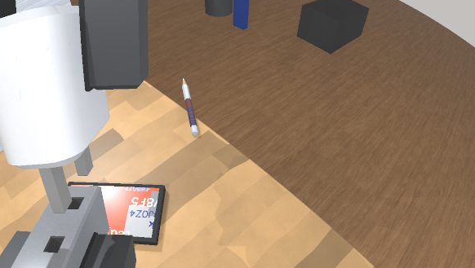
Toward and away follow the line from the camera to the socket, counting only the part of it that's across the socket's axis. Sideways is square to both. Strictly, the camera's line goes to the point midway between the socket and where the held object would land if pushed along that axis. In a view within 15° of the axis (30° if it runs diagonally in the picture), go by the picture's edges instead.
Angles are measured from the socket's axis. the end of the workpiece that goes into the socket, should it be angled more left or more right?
left
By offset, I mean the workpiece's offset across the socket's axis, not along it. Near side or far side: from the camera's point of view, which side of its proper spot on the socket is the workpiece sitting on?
Far side
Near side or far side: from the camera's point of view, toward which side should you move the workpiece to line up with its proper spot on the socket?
Near side
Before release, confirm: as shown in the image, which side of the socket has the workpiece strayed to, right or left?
Right
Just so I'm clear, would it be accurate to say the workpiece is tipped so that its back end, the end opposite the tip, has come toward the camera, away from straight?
No
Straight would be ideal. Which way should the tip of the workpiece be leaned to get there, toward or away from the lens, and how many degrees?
Away from the lens, 2°
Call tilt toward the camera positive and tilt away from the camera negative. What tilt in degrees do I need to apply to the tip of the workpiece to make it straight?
-2°
